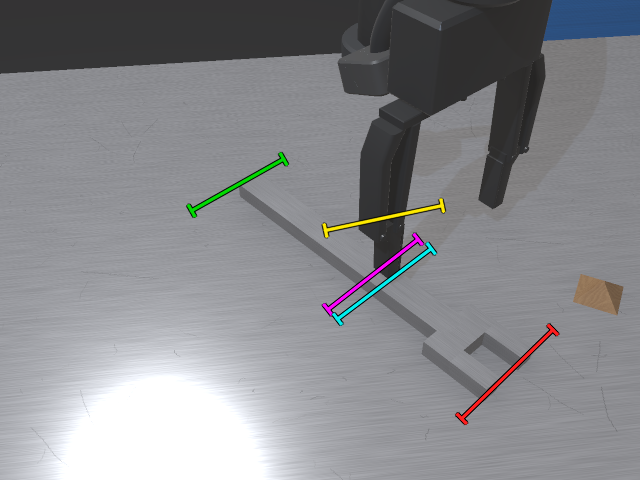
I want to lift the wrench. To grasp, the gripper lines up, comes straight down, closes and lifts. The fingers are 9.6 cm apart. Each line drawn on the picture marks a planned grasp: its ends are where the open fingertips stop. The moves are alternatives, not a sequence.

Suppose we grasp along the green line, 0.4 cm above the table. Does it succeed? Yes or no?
No

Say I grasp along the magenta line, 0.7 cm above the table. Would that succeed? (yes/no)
yes

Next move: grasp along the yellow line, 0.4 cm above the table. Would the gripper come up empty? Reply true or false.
true
